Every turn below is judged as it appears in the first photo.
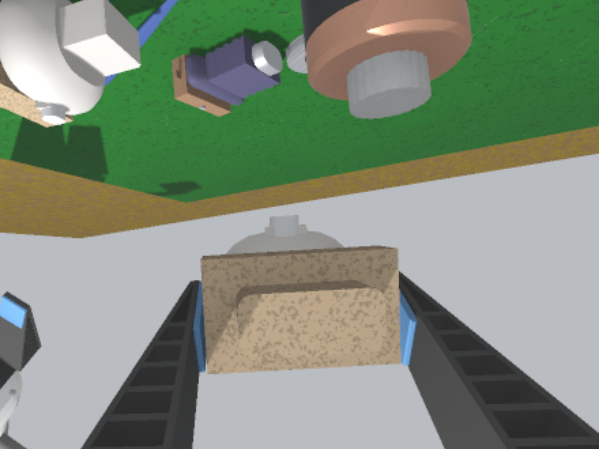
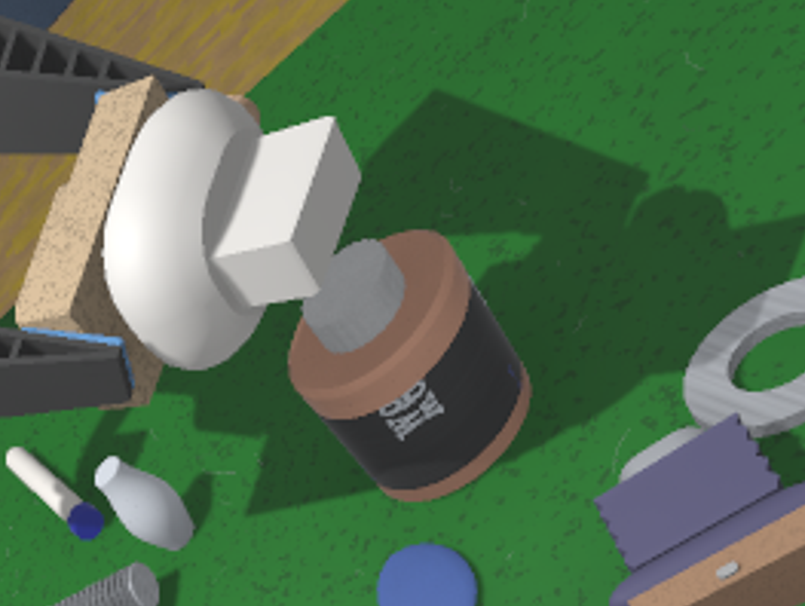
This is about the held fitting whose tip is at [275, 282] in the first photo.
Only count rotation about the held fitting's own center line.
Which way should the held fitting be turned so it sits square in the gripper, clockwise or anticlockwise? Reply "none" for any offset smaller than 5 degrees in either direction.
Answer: none
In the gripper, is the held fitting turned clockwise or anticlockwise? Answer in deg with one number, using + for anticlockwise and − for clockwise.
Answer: 0
